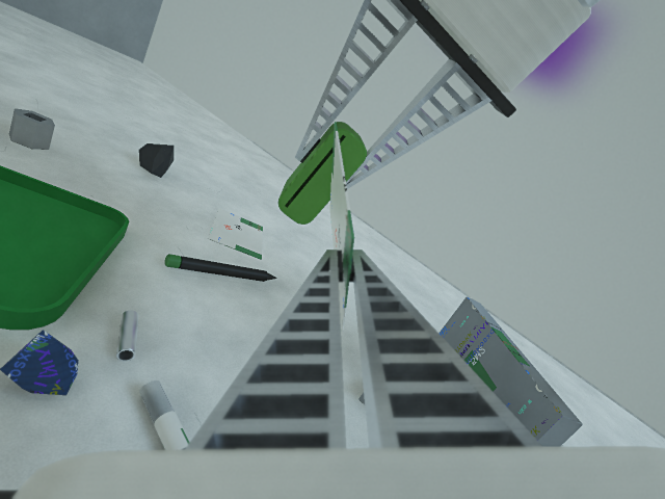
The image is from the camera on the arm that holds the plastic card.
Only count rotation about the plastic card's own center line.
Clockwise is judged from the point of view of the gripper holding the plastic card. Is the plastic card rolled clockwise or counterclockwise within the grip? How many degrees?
3.0° clockwise

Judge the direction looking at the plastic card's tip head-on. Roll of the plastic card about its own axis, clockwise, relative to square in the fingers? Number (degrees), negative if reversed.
-3.0
